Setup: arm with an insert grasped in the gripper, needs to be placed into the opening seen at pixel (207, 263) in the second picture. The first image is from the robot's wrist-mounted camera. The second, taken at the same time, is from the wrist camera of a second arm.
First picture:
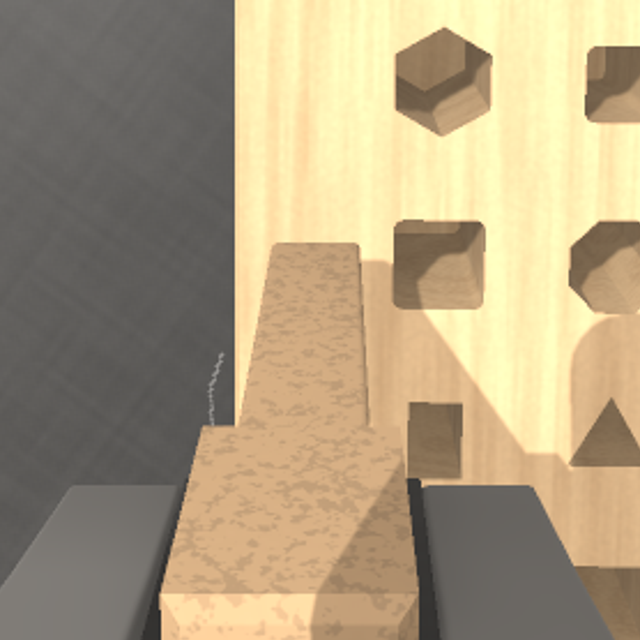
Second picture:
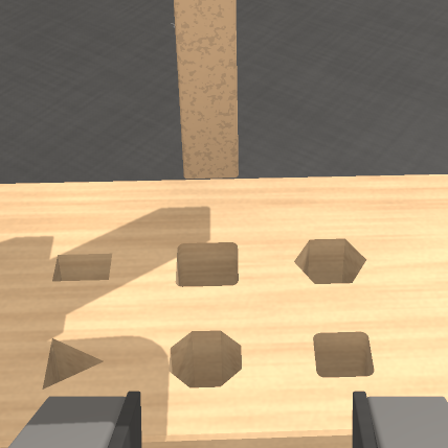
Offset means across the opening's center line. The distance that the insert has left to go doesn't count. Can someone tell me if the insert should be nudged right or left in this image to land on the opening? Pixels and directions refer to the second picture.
It should be nudged left.

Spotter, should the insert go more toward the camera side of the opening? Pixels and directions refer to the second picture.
Yes
